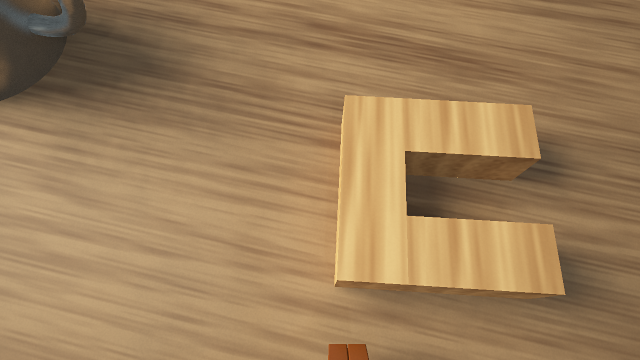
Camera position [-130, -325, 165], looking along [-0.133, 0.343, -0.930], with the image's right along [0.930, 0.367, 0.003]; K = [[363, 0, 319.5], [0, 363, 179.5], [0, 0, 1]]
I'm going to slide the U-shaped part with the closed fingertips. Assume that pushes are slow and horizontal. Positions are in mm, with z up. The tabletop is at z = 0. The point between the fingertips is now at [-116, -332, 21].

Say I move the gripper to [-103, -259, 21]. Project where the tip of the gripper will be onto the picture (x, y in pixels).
[434, 191]

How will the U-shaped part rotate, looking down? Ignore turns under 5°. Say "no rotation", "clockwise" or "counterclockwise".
no rotation
